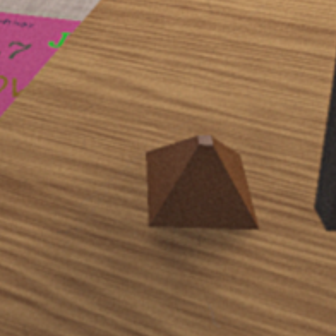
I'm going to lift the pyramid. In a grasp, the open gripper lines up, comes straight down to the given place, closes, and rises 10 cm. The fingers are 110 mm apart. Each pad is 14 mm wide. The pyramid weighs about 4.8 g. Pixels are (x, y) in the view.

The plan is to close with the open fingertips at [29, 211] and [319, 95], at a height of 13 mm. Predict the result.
It slips out of the fingers as they lift.
